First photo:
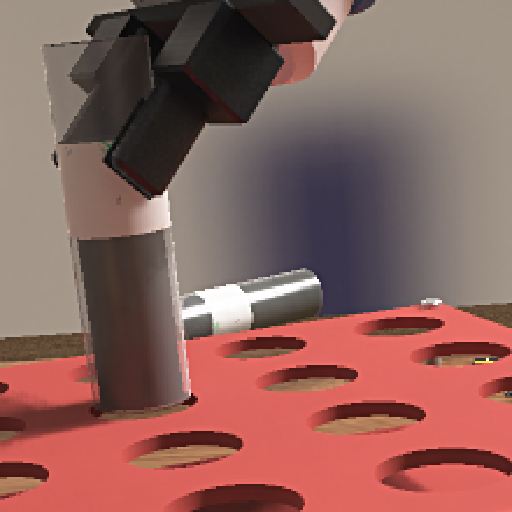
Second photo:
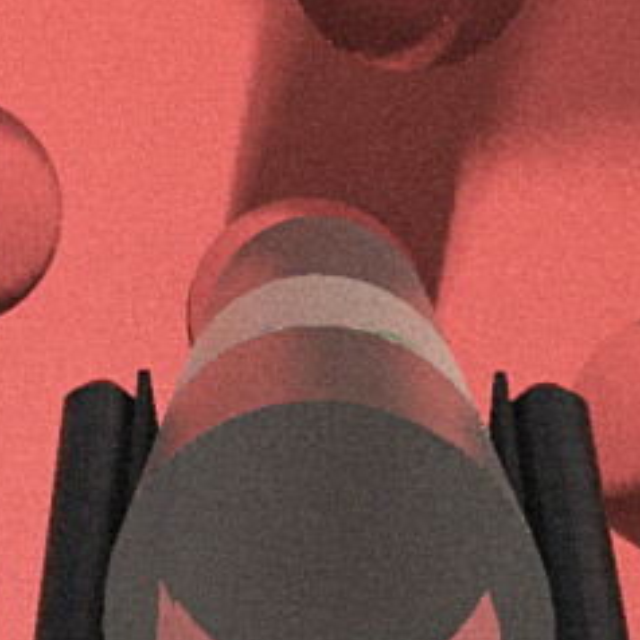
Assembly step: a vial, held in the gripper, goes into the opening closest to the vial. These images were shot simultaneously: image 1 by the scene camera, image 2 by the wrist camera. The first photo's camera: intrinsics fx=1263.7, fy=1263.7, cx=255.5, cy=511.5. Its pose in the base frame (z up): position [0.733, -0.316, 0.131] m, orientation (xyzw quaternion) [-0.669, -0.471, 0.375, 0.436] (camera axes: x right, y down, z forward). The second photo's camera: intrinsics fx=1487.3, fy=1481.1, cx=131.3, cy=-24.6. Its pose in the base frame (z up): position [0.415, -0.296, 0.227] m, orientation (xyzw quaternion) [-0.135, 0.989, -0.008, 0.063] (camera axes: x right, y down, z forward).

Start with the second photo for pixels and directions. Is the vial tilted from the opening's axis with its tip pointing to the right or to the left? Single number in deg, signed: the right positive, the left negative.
0
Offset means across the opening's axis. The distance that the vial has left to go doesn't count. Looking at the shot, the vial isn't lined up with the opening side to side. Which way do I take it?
Left
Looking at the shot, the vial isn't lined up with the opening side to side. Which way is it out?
Right
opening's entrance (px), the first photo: (143, 404)
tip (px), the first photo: (142, 402)
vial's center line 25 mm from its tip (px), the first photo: (130, 310)
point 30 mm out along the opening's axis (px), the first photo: (129, 293)
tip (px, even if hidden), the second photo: (319, 323)
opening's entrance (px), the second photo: (307, 319)
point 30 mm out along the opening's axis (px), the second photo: (305, 378)
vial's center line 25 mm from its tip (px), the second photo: (320, 370)
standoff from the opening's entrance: 0.2 mm
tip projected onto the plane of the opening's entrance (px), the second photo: (319, 323)
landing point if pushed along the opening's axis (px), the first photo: (142, 403)
